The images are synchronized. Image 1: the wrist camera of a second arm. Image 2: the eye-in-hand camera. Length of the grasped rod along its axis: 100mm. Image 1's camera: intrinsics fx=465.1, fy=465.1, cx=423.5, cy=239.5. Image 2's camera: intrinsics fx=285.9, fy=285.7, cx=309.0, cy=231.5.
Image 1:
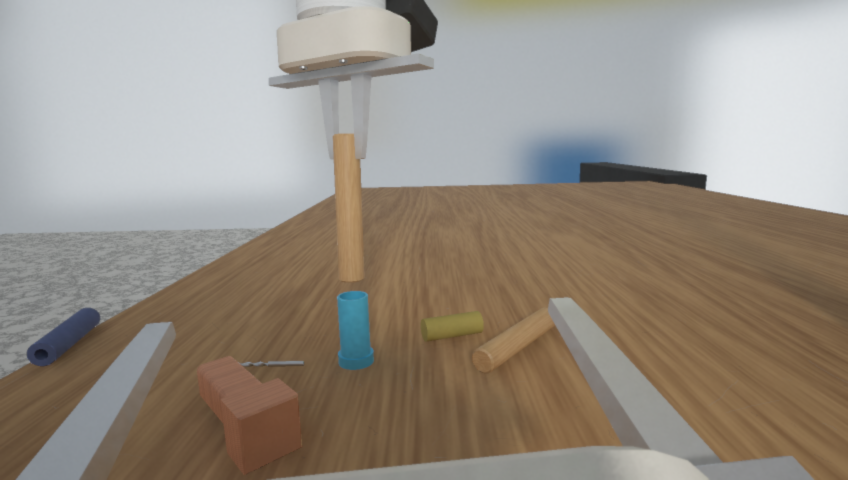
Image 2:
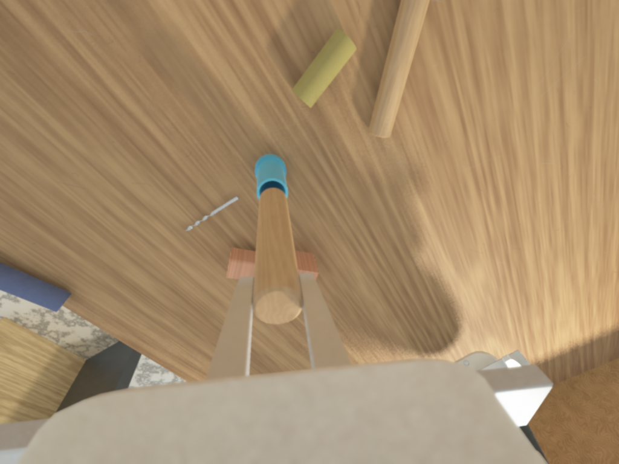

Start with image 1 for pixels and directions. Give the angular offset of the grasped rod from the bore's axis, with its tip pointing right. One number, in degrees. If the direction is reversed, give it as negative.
-1
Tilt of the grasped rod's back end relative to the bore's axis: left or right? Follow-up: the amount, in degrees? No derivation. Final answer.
right, 1°
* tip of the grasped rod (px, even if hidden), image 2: (273, 200)
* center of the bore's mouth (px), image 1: (352, 295)
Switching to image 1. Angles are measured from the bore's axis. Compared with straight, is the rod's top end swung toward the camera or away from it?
The top end is swung away from the camera.
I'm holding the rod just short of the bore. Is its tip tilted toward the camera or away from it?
Toward the camera.
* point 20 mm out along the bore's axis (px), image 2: (273, 205)
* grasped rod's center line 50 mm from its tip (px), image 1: (348, 209)
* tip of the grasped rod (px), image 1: (351, 279)
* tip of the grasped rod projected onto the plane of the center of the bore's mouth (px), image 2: (272, 193)
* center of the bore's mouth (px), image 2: (272, 193)
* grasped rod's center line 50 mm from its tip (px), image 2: (274, 237)
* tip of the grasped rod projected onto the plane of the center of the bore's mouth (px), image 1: (352, 295)
